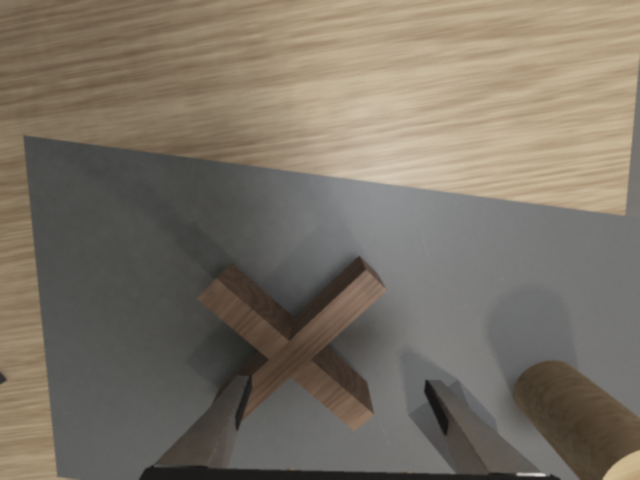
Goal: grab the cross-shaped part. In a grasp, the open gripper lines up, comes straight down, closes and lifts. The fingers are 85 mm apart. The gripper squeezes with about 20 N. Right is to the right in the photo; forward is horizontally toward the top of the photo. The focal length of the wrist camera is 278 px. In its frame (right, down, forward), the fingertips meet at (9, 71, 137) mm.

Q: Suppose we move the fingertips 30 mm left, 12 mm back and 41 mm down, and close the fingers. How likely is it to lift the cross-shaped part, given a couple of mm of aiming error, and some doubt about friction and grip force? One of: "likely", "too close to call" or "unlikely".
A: likely

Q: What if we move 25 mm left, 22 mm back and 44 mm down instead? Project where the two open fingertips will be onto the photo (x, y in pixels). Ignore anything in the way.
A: (232, 363) and (359, 366)

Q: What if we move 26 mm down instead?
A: (263, 350) and (408, 353)
